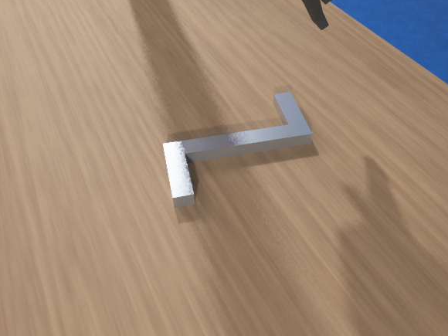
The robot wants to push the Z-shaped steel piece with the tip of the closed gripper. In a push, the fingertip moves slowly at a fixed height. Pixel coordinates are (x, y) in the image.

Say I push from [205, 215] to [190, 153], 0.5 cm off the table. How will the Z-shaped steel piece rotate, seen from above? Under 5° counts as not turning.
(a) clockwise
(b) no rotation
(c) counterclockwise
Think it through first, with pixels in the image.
In the image, it goes mostly up.
The center of mass is at [238, 143].
The push's line passes left of the center of mass.
Pushing up, left of the center of mass, turns it clockwise.
Answer: a
